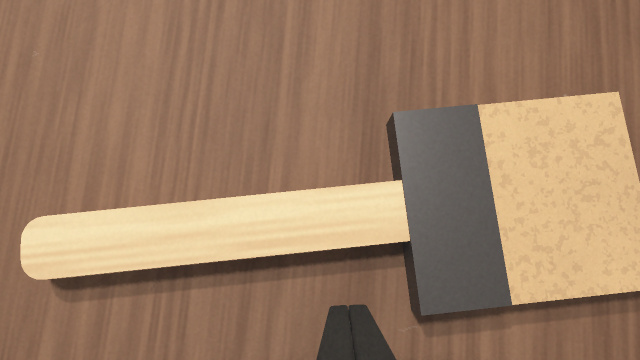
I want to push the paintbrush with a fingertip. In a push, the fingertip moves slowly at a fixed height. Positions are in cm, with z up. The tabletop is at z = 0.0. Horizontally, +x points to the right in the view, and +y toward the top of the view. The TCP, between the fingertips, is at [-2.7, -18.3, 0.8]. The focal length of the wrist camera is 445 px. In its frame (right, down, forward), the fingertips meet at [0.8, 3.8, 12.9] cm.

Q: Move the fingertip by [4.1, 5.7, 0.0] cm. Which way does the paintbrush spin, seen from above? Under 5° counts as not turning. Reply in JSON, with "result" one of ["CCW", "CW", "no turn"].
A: {"result": "no turn"}

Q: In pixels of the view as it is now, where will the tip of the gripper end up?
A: [477, 122]

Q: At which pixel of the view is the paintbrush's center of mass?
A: [411, 211]

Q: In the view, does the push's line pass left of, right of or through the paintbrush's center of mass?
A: Through it

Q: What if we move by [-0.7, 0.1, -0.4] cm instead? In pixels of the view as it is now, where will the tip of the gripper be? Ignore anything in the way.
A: [322, 304]
